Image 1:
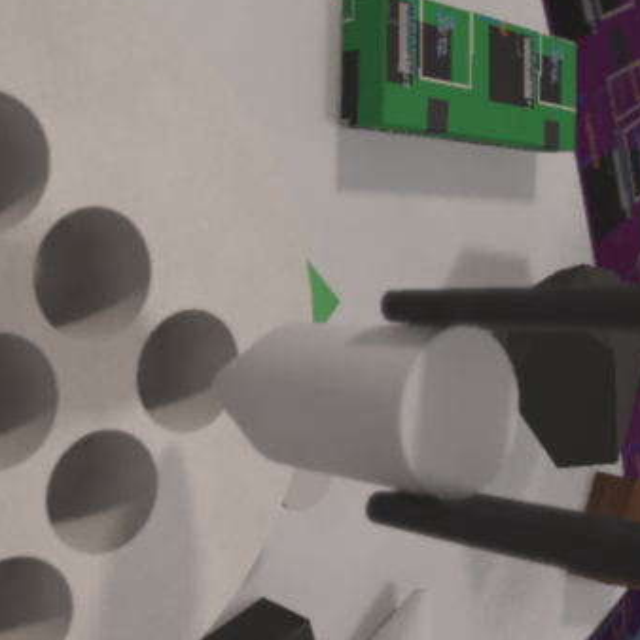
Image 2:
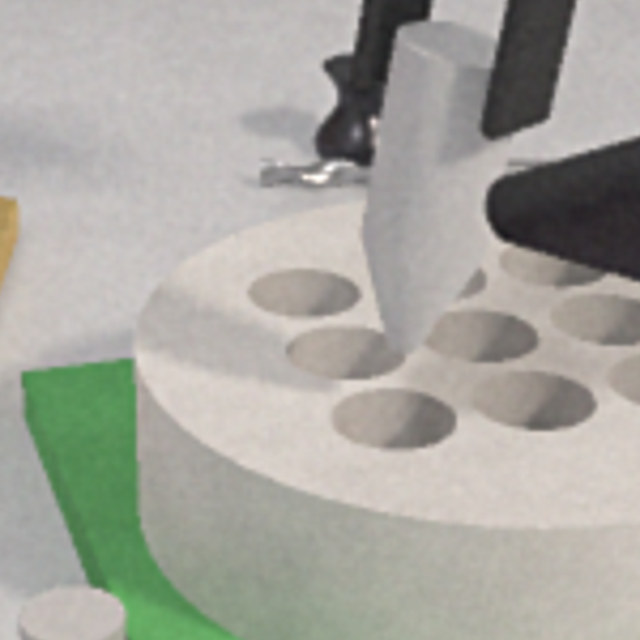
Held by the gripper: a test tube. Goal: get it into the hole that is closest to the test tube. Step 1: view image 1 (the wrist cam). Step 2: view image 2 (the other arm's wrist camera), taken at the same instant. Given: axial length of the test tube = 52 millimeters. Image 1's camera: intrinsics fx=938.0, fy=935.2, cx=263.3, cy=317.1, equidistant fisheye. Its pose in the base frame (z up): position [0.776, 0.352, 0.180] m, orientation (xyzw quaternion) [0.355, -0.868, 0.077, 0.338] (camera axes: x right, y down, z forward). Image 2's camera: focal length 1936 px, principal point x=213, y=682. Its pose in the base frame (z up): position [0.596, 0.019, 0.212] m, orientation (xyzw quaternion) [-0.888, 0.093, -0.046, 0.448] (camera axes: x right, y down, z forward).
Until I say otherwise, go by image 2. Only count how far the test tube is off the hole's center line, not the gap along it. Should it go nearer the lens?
Yes
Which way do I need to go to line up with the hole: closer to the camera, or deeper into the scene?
Closer to the camera.
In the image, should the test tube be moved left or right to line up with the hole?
Left
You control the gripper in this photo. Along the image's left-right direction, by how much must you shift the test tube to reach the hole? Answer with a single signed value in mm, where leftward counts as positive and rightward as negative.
+0.7 mm
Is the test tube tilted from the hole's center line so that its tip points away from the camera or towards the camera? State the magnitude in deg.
towards, 1 deg
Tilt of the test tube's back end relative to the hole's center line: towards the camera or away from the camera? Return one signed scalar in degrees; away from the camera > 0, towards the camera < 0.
1
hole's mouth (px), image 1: x=189, y=371
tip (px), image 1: x=225, y=385
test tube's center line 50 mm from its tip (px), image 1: x=450, y=411
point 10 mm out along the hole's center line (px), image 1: x=224, y=380
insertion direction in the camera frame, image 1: [-0.64, -0.11, 0.76]
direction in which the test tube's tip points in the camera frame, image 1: [-0.58, -0.01, 0.81]
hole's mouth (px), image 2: x=393, y=418
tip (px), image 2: x=402, y=346
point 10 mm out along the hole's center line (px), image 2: x=396, y=367
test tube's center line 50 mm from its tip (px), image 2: x=460, y=57
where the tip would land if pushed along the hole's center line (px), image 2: x=398, y=413
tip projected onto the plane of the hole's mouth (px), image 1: x=180, y=373
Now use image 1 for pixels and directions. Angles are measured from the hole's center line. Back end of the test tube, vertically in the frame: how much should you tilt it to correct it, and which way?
4°, down
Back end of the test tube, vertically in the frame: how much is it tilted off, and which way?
4°, up
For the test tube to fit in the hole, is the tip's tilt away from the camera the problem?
Yes
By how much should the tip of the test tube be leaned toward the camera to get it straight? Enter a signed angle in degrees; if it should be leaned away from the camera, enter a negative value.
6°
